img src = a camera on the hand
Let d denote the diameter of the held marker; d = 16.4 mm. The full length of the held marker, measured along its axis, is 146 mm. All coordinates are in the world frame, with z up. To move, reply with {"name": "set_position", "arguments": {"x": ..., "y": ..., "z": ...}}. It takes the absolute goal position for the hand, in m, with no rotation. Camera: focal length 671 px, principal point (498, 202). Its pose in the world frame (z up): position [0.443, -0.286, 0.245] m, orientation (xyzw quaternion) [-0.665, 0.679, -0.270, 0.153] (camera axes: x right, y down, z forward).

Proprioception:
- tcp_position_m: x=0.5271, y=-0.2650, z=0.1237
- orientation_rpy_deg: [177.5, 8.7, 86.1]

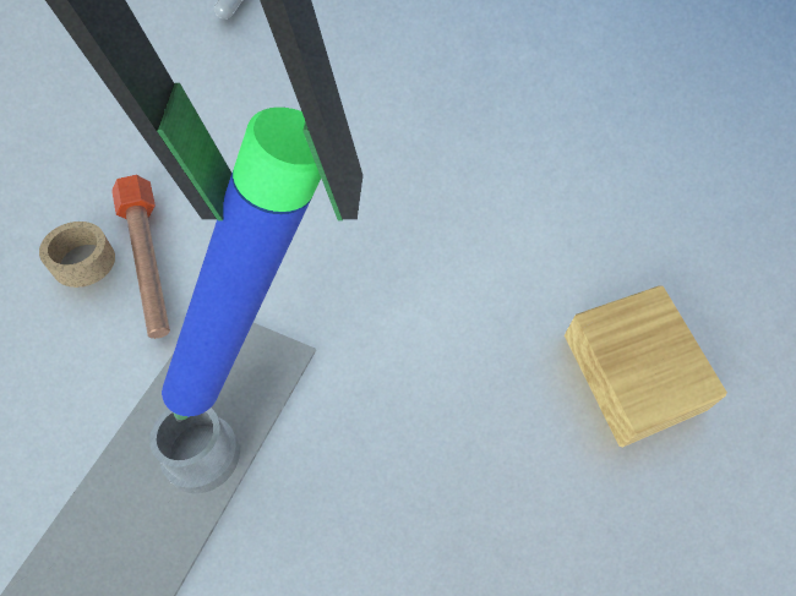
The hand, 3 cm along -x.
{"name": "set_position", "arguments": {"x": 0.4971, "y": -0.2650, "z": 0.1237}}
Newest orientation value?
[177.5, 8.7, 86.1]
